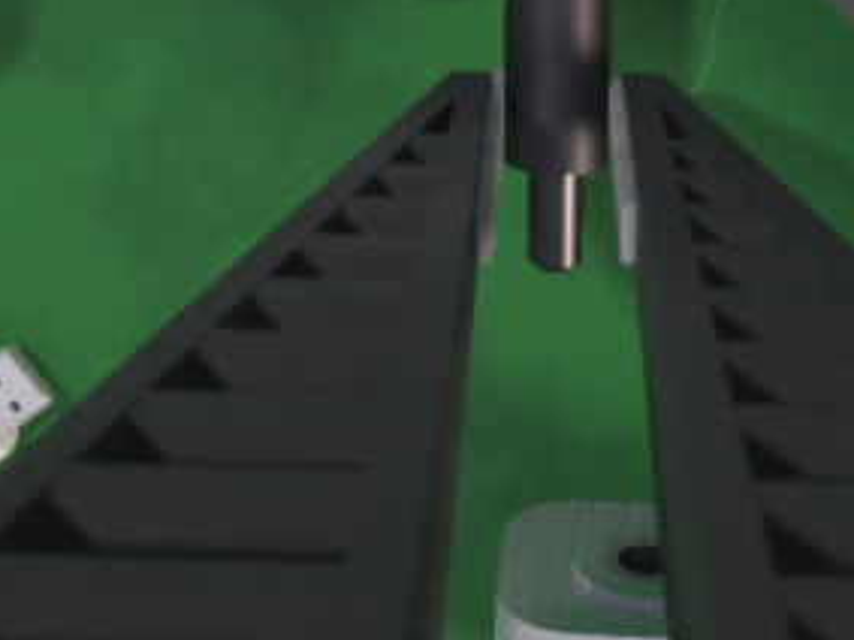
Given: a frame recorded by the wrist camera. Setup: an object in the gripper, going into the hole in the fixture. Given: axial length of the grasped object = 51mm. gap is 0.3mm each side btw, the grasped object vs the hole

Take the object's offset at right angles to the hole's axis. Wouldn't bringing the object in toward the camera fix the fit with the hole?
No

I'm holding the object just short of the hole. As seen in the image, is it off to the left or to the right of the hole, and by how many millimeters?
To the left, 10 mm

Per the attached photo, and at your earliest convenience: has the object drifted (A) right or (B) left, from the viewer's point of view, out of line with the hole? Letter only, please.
B

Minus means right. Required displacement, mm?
-10 mm
